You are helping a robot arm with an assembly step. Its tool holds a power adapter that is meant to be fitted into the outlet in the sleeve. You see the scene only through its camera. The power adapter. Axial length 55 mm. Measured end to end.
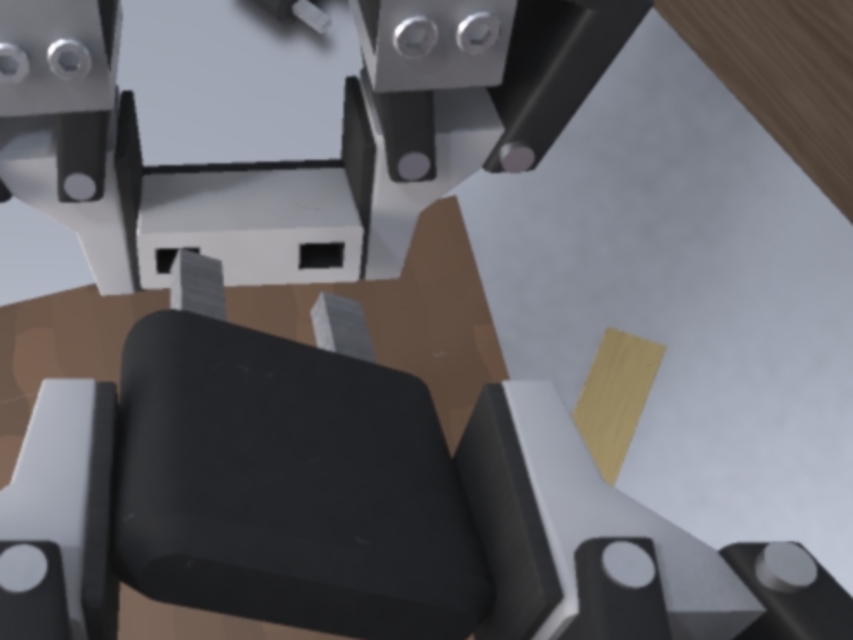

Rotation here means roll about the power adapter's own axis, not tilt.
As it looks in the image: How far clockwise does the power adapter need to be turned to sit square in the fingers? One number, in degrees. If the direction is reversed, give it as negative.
-19

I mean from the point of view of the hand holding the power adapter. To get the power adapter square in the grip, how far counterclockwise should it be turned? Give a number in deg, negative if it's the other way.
19

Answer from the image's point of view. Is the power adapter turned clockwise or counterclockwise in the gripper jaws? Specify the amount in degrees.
19 degrees clockwise
